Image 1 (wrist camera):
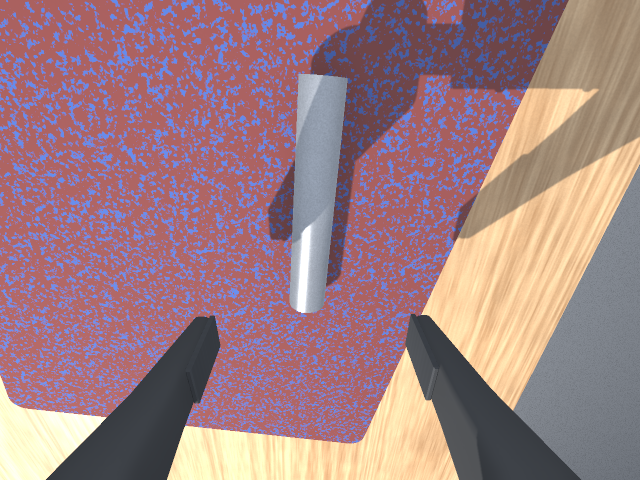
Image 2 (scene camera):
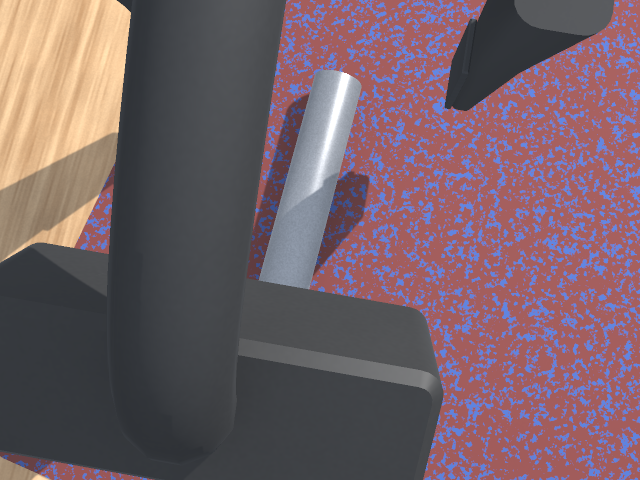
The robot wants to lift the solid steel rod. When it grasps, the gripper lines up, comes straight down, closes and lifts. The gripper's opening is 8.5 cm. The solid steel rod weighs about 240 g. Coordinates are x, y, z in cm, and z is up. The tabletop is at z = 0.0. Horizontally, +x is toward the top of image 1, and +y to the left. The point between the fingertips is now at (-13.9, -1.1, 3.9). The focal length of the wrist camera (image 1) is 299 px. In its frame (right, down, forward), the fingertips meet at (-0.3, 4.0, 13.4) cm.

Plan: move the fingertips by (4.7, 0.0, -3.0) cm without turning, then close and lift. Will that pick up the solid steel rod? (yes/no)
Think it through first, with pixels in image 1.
Open fingertips: (222, 207) and (403, 207)
Their height above the table: 0.8 cm
Way in: clear.
The fingers overlap it by 1.1 cm from their tips.
Width at the pads: 1.9 cm
Once gripped, the pads press on it head-on.
Weight: about 240 g
Center of mass: (313, 208), 0.0 cm horizontally from the middle of where it's gripped
The pads can hold that.
Answer: yes

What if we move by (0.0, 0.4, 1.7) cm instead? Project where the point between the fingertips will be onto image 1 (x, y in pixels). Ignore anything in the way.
(302, 361)

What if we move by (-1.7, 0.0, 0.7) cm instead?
(313, 368)
